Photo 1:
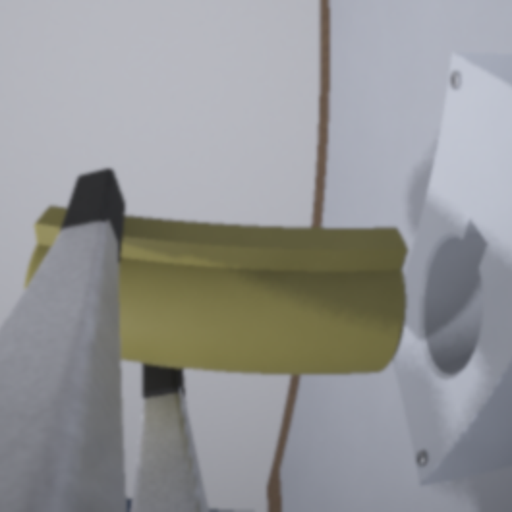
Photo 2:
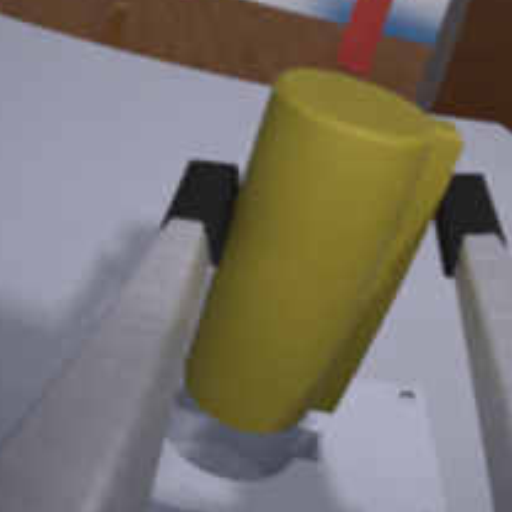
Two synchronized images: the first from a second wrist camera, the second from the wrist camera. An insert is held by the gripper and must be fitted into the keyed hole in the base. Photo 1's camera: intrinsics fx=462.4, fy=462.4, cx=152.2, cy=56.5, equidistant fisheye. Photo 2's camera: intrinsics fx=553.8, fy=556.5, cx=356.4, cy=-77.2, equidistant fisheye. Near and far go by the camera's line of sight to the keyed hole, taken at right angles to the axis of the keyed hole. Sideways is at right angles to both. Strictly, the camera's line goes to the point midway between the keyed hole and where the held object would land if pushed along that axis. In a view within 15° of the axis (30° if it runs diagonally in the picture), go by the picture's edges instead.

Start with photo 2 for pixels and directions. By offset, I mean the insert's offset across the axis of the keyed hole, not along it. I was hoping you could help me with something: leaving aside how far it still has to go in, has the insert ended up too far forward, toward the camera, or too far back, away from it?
back
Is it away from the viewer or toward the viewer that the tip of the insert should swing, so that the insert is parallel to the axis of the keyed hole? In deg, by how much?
0°
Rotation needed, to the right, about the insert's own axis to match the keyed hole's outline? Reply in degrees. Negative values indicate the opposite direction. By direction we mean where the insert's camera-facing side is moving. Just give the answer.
0
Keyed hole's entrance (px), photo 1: (446, 306)
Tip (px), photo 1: (384, 307)
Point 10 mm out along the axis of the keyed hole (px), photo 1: (408, 309)
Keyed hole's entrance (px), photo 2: (232, 425)
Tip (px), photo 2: (247, 386)
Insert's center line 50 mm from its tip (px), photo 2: (311, 225)
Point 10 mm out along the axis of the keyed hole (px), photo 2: (241, 403)
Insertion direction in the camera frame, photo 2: [-0.32, 0.95, -0.01]
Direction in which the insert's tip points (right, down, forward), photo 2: [-0.32, 0.95, -0.01]
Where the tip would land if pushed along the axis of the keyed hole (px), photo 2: (233, 421)
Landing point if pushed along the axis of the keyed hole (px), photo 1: (445, 303)
